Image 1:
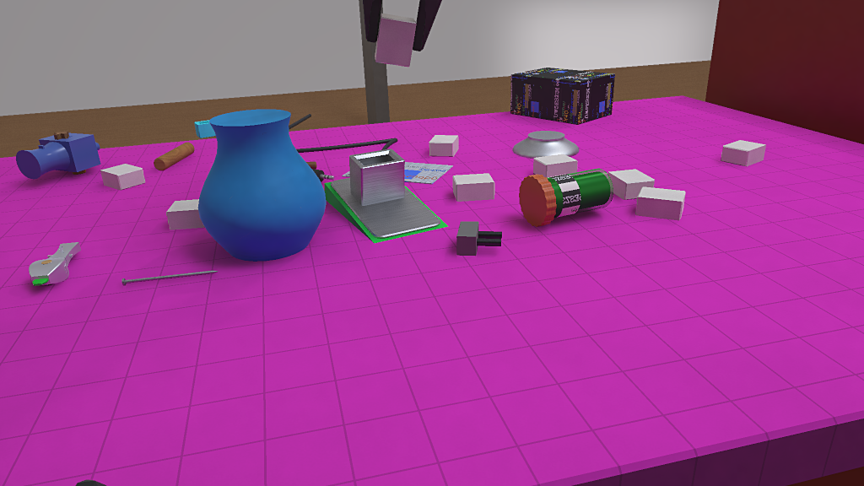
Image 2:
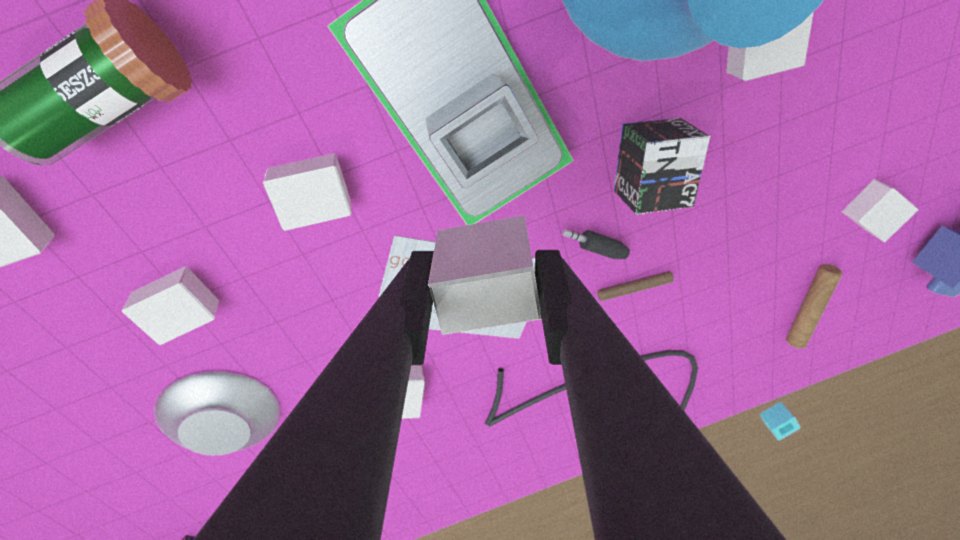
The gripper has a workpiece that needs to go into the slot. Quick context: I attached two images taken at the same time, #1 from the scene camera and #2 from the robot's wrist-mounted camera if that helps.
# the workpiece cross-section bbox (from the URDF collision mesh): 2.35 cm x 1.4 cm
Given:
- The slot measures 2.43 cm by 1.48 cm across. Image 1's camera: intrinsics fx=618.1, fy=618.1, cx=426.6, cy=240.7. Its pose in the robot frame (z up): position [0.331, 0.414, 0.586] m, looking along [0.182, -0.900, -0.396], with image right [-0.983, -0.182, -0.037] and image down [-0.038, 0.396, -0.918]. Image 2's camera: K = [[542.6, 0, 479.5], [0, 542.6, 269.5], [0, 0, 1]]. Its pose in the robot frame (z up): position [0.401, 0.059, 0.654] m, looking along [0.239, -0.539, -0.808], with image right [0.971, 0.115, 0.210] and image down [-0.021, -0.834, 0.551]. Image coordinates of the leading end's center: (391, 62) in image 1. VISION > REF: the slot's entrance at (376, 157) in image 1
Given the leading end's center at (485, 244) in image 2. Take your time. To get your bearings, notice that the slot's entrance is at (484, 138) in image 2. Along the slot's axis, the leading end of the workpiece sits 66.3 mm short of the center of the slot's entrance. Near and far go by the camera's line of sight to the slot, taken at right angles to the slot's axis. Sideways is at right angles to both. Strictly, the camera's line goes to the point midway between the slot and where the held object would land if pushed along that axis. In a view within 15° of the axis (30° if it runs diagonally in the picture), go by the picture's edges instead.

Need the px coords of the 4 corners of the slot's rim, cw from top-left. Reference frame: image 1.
(357, 156), (388, 151), (396, 158), (365, 164)

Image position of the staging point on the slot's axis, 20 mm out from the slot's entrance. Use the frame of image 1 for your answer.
(376, 131)

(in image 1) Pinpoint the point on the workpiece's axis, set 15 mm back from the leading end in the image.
(395, 40)

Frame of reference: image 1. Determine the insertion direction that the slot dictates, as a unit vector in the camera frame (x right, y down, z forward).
[-0.03, 0.86, 0.51]

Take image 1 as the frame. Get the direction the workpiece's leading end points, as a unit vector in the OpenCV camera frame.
[-0.17, 0.86, 0.49]

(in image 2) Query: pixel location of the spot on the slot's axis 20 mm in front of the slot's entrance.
(493, 153)

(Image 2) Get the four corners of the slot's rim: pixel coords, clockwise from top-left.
(446, 140), (502, 103), (522, 137), (468, 172)

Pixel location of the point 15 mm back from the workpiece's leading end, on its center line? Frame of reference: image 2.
(485, 271)

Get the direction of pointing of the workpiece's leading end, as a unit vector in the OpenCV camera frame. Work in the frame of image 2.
[0.01, -0.48, 0.88]

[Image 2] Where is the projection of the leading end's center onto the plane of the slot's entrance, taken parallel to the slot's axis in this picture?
(460, 173)

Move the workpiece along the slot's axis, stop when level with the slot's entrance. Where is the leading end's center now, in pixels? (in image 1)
(392, 151)

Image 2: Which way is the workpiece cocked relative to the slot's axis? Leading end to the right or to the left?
right

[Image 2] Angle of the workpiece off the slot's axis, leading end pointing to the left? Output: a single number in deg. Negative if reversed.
-8

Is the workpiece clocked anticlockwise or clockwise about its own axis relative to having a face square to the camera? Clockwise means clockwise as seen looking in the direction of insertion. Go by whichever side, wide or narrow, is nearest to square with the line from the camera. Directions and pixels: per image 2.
anticlockwise

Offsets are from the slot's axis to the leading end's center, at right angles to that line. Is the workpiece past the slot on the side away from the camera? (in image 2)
Yes

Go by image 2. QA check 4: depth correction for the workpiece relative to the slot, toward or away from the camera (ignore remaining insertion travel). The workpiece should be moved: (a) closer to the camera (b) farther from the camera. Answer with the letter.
a

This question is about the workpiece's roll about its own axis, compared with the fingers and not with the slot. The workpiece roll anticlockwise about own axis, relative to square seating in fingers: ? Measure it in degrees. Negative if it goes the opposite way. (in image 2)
10

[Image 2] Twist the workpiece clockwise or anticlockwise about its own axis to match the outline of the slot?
anticlockwise

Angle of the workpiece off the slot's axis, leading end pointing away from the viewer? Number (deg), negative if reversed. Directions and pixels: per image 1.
0

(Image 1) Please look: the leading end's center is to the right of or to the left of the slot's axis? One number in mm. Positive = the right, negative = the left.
11.2

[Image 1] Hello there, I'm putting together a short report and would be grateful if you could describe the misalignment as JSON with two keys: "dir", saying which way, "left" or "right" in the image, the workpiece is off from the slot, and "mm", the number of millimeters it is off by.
{"dir": "right", "mm": 11.2}
